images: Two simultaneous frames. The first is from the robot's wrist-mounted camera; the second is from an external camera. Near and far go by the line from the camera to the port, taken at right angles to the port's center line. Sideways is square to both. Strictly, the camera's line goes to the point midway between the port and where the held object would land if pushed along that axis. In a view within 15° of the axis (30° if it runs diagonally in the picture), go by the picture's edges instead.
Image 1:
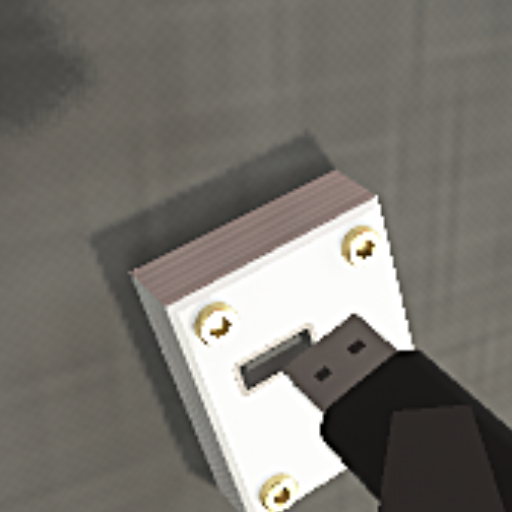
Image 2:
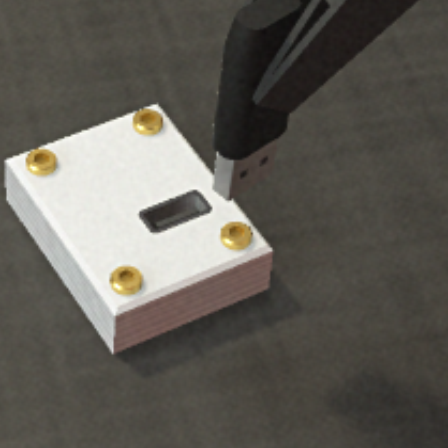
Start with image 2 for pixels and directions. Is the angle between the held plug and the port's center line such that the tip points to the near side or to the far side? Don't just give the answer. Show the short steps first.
Tip at (242, 181)
30 mm back along its center line: (259, 65)
If it were straight, that would be at (254, 68)
The difference has a component of 3.3 px to the far side
At about 3.86 px/mm, that's 3.3 / 3.86 = 0.9 mm
Its tail end leans asin(0.9 / 30) = 2° that way, so its tip points to the near side
=> near side
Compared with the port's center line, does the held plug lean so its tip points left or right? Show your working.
Tip at (242, 181)
30 mm back along its center line: (259, 65)
If it were straight, that would be at (254, 68)
The difference has a component of 5.2 px right
At about 5.61 px/mm, that's 5.2 / 5.61 = 0.9 mm
Its tail end leans asin(0.9 / 30) = 2° that way, so its tip points left
=> left
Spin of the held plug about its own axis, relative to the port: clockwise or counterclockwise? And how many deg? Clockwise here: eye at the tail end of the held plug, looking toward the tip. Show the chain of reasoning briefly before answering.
Across its tip, its midline runs from (233, 175) to (250, 188)
Matched to the port, that would run from (236, 174) to (248, 189)
So it's rolled about 13° counterclockwise
=> counterclockwise, 13 deg
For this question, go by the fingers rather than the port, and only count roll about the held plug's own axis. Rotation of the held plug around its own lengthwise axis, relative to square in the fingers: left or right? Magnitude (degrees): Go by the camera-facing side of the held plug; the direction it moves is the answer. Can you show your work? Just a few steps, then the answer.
Across its tip, its midline runs from (233, 175) to (250, 188)
Square in the fingers, that would run from (237, 173) to (247, 190)
So it's rolled about 20° right
=> right, 20 deg
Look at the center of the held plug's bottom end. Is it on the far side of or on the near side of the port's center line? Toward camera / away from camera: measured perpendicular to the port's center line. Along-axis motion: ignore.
near side
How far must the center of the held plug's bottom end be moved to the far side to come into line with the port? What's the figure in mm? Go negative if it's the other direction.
13.9
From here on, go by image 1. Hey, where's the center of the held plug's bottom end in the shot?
(324, 350)
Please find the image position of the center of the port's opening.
(277, 359)
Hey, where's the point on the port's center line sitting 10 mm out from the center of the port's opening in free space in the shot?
(311, 389)
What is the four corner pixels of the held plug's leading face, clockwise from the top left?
(279, 369), (354, 310), (367, 332), (295, 390)
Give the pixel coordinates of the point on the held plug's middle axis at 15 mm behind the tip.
(386, 409)
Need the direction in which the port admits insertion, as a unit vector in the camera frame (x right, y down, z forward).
[-0.63, -0.42, 0.65]
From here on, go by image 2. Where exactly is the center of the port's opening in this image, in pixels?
(175, 211)
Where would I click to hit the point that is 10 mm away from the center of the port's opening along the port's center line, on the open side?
(177, 178)
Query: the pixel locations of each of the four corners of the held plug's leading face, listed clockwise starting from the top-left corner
(211, 189), (256, 161), (272, 174), (227, 203)
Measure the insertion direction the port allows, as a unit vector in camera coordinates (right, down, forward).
[-0.04, 0.70, 0.71]
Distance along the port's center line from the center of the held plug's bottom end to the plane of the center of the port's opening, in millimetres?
25.6 mm
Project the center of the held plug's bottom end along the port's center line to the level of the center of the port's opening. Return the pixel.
(232, 269)
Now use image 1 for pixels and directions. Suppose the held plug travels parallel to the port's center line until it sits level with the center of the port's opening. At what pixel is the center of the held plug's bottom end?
(231, 270)
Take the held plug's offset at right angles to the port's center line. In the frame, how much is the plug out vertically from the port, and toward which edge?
5.2 mm, toward the top edge
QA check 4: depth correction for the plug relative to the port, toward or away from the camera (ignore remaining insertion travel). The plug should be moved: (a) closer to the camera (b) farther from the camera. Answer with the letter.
b
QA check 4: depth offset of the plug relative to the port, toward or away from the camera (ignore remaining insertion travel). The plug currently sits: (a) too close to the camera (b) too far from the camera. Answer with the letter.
a
